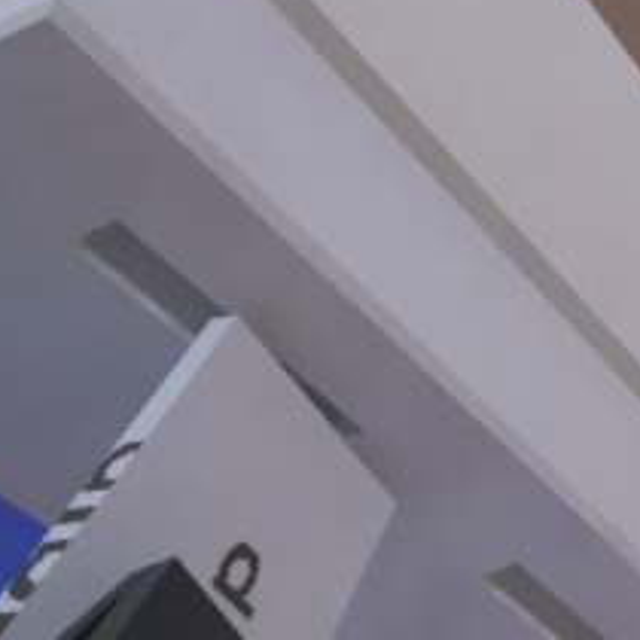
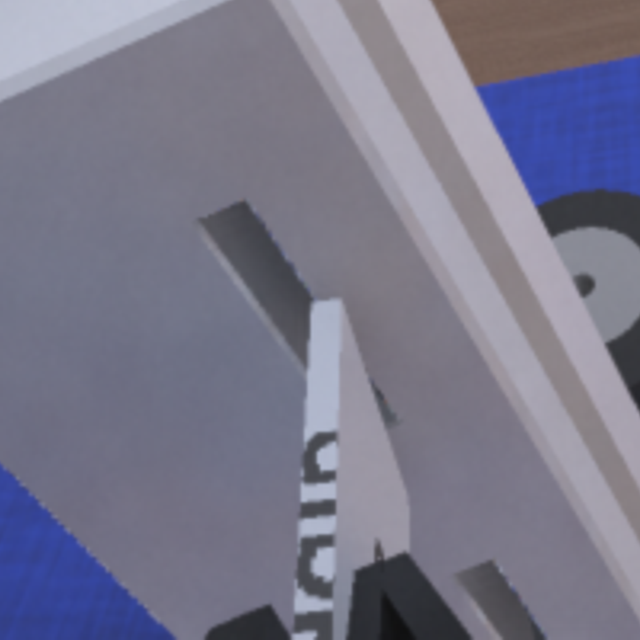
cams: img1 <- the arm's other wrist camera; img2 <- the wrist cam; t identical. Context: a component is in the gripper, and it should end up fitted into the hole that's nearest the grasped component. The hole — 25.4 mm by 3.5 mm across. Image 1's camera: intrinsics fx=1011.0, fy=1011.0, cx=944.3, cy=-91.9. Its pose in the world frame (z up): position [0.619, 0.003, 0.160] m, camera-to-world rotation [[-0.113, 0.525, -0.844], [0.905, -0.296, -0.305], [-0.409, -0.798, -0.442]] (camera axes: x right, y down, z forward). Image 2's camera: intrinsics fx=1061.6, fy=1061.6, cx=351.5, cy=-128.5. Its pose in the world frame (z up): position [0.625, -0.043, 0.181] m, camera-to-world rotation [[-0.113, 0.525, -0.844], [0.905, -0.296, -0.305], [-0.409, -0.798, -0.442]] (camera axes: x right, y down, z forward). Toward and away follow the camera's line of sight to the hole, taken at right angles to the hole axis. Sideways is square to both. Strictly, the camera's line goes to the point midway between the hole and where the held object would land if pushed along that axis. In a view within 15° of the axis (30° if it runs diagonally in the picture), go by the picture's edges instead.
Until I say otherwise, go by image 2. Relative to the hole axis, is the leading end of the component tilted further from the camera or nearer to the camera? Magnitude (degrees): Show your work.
If it were straight, the component would be seen about 53° from end-on
It's seen about 56° from end-on
Its tail end leans 56 - 53 = 3° further from the camera, so its leading end points nearer to the camera
Answer: 3 deg nearer

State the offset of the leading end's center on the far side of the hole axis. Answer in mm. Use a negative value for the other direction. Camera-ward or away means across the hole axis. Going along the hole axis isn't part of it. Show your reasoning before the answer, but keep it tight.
Image 2: leading end at (363, 404), hole at (304, 330)
Image 1: leading end at (312, 415), hole at (228, 345)
Let g be the gap along the axis, d the offset away from image 2's camera, and s the offset to the right in image 2
s ≈ 3.7 mm
In image 2 it looks 5.5 mm out along the axis: 0.76 g + 0.65 d - 0.02 s = 5.5
In image 1 it looks 8.0 mm across the axis (right is positive): 0.65 d + 0.76 s = 8.0
Solving: g = 0.5 mm, d = 8.0 mm
Answer: 8.0

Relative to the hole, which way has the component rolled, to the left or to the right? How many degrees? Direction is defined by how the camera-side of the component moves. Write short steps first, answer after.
Across its leading end, its midline runs from (349, 406) to (377, 402)
Matched to the hole, that would run from (350, 408) to (376, 401)
So it's rolled about 12° to the right
Answer: 12 deg right
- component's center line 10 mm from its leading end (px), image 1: (231, 549)
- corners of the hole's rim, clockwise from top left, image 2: (198, 224), (245, 203), (396, 423), (354, 439)
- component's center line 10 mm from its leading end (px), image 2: (362, 545)
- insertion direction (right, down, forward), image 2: [-0.10, -0.44, 0.89]
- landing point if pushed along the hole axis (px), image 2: (362, 397)
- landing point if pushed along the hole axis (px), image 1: (315, 409)

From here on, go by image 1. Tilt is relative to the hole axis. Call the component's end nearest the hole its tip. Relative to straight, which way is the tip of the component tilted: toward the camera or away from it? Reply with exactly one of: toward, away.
toward

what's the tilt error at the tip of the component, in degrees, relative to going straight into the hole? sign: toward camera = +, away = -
+6°
